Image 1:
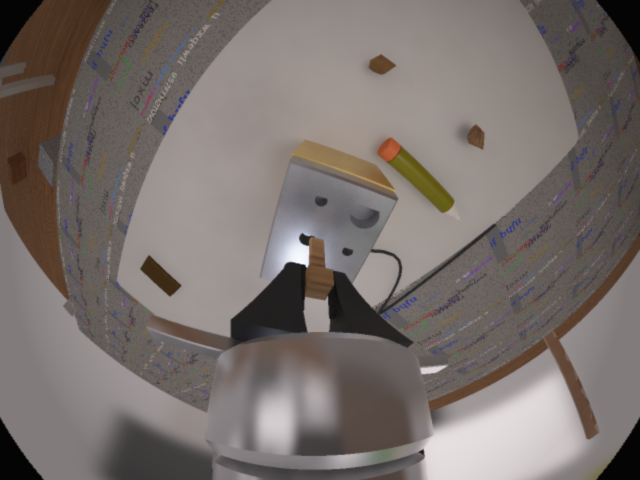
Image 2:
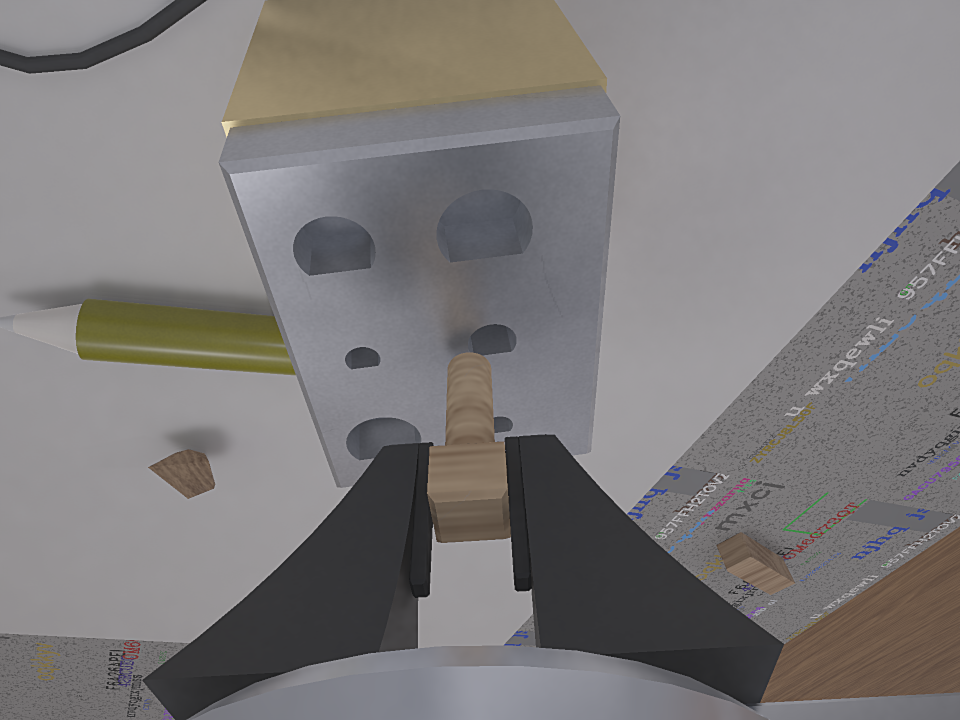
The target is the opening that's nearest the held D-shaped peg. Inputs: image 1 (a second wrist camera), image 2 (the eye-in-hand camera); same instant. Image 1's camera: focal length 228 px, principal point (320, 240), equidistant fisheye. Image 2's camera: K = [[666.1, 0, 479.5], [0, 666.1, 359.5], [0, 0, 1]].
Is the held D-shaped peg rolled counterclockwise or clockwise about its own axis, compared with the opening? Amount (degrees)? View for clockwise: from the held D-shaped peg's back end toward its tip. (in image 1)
counterclockwise, 0.5 degrees
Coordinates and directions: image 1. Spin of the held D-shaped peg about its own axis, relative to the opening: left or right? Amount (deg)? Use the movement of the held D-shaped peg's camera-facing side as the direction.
left, 0.5 degrees
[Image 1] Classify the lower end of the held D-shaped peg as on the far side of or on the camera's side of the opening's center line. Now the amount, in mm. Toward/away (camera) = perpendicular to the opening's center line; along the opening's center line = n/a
camera's side, 1.6 mm
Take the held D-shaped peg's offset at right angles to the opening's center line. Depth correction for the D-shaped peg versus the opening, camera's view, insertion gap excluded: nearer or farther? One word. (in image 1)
farther
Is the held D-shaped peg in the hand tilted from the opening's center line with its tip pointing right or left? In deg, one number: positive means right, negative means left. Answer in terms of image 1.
-4.6
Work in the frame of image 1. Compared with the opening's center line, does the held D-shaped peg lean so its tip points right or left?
left
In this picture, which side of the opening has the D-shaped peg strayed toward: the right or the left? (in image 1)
It has strayed toward the right.
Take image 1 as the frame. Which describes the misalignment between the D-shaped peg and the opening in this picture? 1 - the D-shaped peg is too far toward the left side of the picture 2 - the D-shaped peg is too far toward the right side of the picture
2
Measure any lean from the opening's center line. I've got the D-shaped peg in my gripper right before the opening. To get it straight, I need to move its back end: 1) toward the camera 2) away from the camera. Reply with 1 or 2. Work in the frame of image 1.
1
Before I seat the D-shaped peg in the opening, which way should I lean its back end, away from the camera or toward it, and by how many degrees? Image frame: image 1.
Toward the camera, by 6.3 degrees.
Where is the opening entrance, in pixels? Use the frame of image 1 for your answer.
(307, 238)
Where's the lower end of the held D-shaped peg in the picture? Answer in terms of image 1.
(316, 241)
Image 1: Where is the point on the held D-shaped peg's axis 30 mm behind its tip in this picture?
(317, 282)
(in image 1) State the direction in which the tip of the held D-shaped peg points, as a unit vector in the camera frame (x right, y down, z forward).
[-0.02, -0.63, 0.78]
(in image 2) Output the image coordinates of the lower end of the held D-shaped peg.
(469, 369)
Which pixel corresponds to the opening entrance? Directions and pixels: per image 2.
(492, 343)
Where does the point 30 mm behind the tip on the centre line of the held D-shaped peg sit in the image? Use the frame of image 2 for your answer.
(470, 491)
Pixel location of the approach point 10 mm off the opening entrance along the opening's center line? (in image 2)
(499, 379)
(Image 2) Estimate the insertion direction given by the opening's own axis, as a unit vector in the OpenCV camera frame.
[-0.12, -0.69, 0.72]
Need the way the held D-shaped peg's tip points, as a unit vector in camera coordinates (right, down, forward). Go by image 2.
[-0.02, -0.63, 0.78]
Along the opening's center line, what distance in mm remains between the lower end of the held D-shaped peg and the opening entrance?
3.8 mm
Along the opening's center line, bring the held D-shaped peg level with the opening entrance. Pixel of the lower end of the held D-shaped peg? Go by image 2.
(467, 356)
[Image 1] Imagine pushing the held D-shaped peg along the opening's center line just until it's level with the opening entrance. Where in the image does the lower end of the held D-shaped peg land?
(317, 237)
